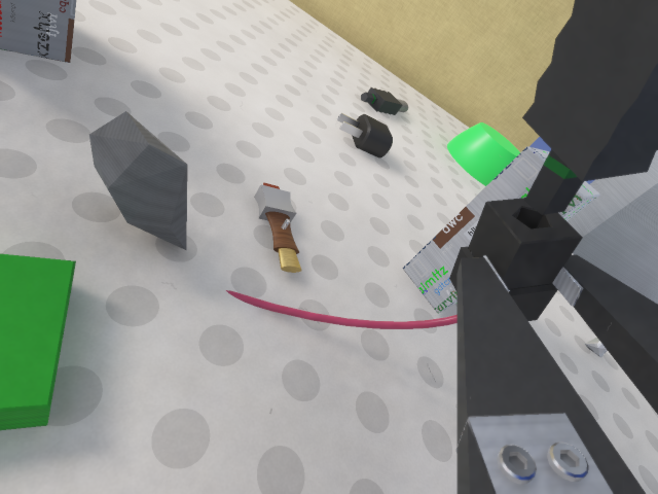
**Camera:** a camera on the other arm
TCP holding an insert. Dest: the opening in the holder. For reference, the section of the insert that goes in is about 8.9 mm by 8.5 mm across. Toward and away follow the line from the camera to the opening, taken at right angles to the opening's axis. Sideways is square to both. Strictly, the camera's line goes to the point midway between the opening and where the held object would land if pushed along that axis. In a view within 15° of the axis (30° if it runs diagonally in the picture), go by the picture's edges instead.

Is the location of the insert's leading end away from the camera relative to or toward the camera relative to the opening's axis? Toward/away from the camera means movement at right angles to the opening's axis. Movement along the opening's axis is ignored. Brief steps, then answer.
Tip at [544, 202], opening at [532, 217]
Gap along the axis ≈ 8.3 mm
Pushed straight in, it lands at [530, 229]
Its miss has a component of 11.8 px toward the camera
Scale that way ≈ 2.2 px/mm
Offset = 11.8 / 2.2 = 5.4 mm
Answer: toward

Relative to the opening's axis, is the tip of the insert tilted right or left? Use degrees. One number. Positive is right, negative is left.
-2

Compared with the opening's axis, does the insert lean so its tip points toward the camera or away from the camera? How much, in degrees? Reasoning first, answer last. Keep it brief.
If it were straight, the insert would be seen about 60° from end-on
It's seen about 52° from end-on
Its back end leans 60 - 52 = 8° toward the camera, so its tip points away from the camera
Answer: away, 8 deg
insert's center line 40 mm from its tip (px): [653, 17]
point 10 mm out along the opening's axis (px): [548, 185]
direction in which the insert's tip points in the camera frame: [0.02, 0.63, 0.77]
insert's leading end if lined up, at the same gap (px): [545, 191]
